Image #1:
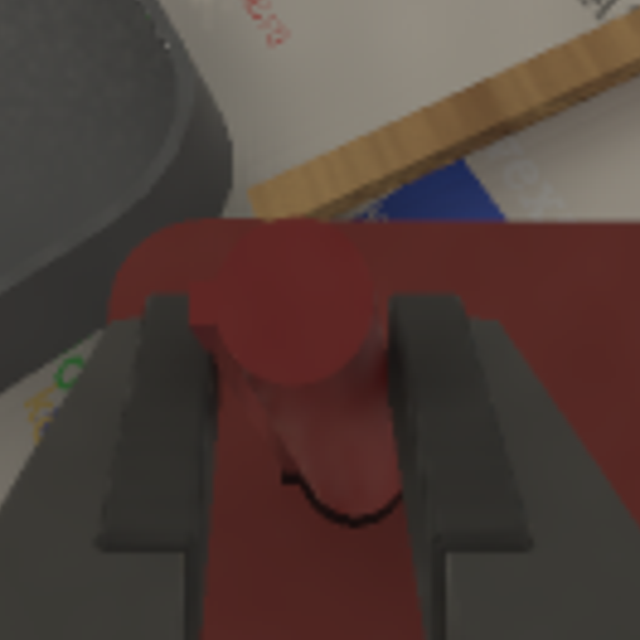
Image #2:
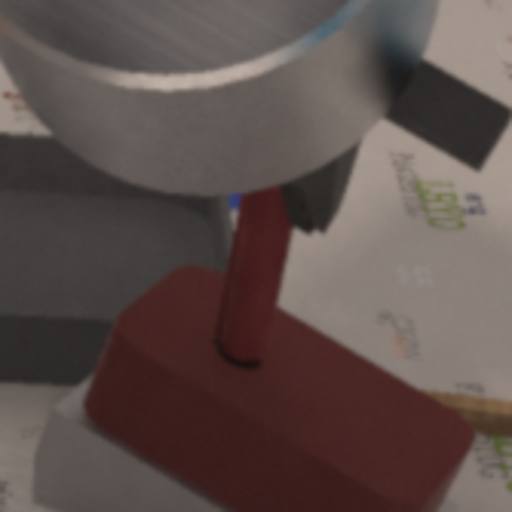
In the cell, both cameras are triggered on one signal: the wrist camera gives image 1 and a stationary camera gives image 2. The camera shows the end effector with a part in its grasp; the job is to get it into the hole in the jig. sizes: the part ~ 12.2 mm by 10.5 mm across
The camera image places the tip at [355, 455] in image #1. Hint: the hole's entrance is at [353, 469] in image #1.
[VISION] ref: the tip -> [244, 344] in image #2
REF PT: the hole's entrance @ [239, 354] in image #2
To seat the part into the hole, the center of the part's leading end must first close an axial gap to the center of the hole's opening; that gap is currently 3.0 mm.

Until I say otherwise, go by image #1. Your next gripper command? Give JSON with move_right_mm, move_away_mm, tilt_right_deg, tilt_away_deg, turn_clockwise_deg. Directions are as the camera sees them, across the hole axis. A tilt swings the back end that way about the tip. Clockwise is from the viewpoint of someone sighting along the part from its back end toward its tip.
{"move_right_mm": -0.1, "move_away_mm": 0.0, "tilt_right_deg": 4, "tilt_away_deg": 17, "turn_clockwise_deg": 0}
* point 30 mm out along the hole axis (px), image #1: [363, 311]
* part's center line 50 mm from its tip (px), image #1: [310, 341]
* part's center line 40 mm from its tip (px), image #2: [272, 206]
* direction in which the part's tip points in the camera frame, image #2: [-0.14, 0.63, 0.77]
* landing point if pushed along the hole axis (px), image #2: [240, 354]
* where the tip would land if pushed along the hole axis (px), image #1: [354, 469]
